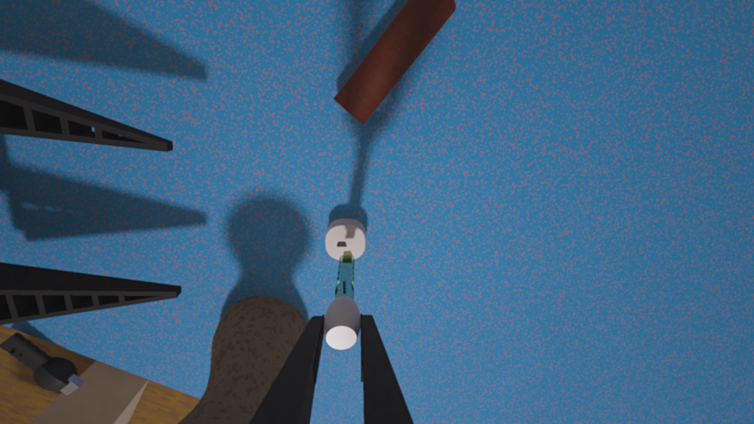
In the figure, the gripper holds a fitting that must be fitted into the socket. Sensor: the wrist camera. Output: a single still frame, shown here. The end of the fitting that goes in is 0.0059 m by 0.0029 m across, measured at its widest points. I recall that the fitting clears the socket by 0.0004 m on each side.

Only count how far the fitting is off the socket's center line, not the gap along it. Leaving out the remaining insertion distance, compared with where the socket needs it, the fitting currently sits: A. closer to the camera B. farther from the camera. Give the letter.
B
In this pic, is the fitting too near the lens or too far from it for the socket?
Too far
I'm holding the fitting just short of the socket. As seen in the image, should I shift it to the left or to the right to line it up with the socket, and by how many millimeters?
To the left, 4.4 mm
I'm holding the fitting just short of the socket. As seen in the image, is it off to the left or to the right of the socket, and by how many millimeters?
To the right, 4.4 mm
